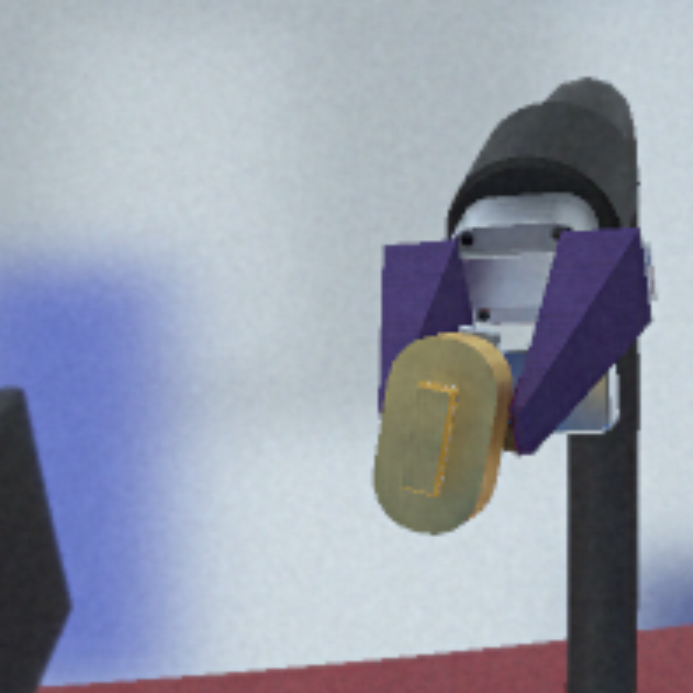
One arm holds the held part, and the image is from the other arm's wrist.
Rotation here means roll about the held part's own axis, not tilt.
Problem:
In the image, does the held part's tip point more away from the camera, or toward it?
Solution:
toward
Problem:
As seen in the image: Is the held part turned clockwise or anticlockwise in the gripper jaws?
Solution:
clockwise
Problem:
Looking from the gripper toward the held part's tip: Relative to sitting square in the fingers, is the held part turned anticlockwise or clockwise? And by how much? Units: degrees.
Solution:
anticlockwise, 13.9°
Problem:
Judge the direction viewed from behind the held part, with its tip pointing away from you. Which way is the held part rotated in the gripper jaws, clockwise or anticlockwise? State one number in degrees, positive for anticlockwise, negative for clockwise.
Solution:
13.9
